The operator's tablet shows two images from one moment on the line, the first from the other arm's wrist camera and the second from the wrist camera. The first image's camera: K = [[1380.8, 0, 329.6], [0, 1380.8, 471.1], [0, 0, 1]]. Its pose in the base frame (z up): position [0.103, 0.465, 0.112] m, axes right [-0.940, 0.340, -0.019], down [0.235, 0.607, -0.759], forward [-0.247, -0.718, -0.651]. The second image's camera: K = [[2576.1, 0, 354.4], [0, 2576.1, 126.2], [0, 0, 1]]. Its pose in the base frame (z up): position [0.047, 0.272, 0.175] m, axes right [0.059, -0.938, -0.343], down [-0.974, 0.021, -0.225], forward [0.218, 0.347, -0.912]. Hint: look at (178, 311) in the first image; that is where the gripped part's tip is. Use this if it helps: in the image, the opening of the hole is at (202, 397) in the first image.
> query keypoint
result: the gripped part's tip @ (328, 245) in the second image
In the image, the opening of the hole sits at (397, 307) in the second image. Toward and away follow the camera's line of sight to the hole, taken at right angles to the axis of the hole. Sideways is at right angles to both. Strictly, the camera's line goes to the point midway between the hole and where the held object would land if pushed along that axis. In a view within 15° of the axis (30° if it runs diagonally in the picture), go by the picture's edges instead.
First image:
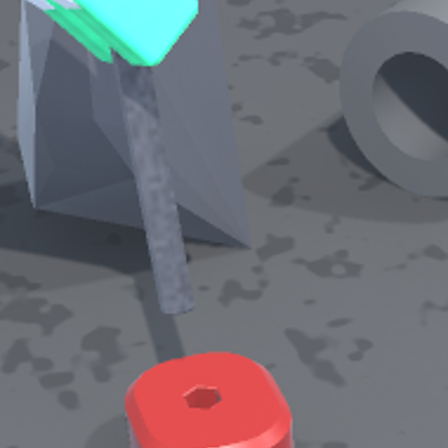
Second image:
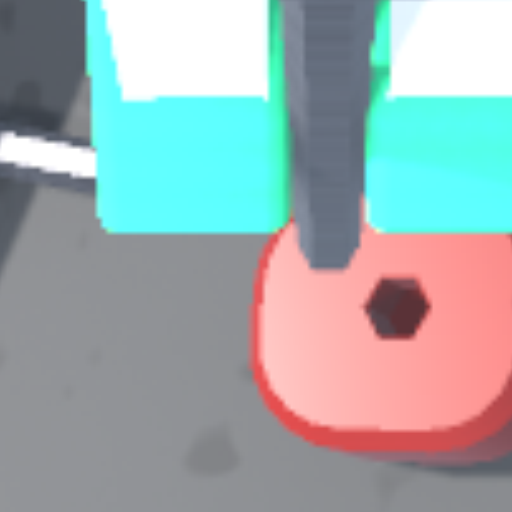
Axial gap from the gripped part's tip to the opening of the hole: 13.3 mm

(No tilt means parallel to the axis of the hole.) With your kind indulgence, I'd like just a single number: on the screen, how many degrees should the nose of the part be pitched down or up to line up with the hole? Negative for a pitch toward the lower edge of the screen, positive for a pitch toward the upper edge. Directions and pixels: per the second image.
+9°
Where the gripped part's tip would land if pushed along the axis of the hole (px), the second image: (395, 280)
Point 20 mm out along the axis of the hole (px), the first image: (188, 257)
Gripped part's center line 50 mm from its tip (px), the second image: (328, 48)
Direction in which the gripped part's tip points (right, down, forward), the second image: [-0.01, 0.22, 0.97]
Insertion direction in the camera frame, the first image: [0.02, 0.76, 0.65]
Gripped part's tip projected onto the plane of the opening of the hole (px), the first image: (188, 401)
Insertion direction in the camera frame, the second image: [0.34, 0.23, 0.91]
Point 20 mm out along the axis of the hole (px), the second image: (291, 255)
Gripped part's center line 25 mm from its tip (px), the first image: (136, 91)

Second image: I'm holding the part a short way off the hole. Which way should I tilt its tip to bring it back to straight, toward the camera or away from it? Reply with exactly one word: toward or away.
toward

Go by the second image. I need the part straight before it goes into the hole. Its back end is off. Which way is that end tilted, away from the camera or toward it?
Toward the camera.

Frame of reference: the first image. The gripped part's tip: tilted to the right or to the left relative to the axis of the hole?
Right

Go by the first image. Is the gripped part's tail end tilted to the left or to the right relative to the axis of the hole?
Left

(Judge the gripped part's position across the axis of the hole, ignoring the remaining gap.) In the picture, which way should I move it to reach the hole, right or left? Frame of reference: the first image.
right
